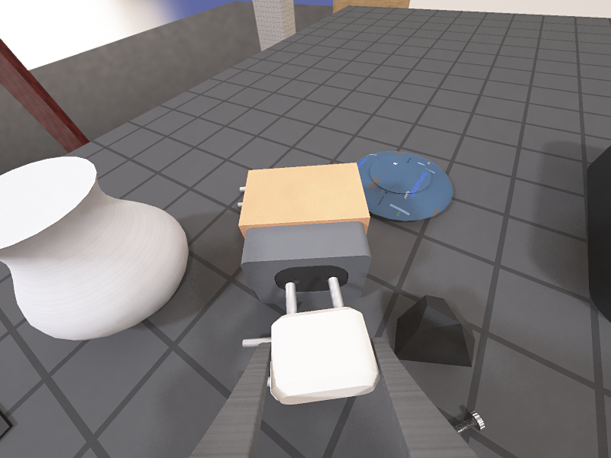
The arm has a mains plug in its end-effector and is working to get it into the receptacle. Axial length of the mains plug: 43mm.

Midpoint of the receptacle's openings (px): x=311, y=280
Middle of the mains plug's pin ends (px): x=311, y=281
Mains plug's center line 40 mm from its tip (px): x=325, y=384
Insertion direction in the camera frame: [-0.03, -0.79, 0.61]
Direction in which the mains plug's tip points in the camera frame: [-0.10, -0.66, 0.74]
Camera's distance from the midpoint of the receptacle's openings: 13.1 cm
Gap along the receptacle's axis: 10.1 mm
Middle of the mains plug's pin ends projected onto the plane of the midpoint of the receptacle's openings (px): x=310, y=262
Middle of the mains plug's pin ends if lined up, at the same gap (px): x=312, y=298

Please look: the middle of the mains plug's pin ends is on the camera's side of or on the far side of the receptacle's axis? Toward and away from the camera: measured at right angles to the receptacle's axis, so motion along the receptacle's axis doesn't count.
Camera's side

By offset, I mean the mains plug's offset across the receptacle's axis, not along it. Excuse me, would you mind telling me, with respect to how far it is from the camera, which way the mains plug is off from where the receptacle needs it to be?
Too near the camera

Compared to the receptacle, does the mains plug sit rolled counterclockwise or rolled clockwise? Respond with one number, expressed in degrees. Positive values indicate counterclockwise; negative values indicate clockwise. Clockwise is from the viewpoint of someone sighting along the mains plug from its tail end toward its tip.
0

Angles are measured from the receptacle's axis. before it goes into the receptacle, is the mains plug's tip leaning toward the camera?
no

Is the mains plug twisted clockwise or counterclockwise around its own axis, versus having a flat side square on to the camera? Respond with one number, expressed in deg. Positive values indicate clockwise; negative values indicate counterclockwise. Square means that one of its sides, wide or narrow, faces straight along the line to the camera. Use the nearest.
1
